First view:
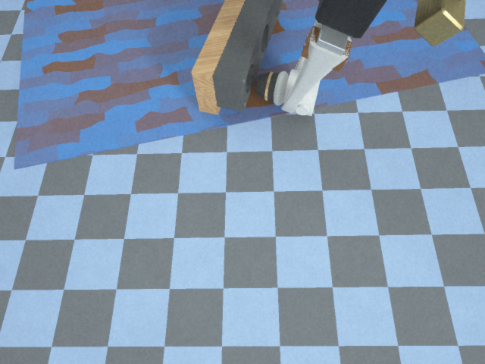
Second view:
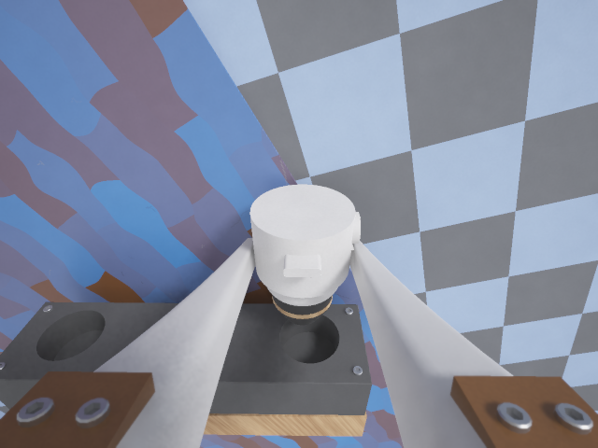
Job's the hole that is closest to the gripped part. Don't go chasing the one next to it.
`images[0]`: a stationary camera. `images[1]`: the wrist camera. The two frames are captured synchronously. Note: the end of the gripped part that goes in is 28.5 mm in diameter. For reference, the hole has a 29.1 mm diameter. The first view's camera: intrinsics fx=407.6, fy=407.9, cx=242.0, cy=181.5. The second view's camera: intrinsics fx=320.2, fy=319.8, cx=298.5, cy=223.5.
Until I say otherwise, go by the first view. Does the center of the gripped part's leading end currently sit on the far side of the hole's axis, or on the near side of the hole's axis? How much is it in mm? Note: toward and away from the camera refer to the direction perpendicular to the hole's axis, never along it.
Far side, 9.6 mm

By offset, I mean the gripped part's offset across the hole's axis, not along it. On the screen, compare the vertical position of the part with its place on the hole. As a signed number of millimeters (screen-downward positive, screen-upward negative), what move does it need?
-3.8 mm

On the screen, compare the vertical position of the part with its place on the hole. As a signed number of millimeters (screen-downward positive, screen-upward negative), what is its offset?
+3.8 mm

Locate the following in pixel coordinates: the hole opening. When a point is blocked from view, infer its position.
(249,78)

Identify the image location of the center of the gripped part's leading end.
(258,84)

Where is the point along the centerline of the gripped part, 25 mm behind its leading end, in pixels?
(282,88)

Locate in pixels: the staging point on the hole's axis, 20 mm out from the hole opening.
(269,82)

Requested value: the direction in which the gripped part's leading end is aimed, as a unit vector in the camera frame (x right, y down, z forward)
[-0.96, -0.23, 0.17]

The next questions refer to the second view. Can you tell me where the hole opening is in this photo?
(309,335)

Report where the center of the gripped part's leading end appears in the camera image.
(302,309)

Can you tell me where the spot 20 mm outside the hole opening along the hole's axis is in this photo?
(310,308)

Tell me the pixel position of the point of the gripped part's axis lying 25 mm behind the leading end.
(302,272)

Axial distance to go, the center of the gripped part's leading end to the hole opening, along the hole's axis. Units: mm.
7.3 mm

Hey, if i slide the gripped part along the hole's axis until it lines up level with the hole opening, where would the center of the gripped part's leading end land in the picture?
(302,319)

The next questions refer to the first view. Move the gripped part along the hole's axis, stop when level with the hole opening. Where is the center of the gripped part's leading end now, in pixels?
(251,82)
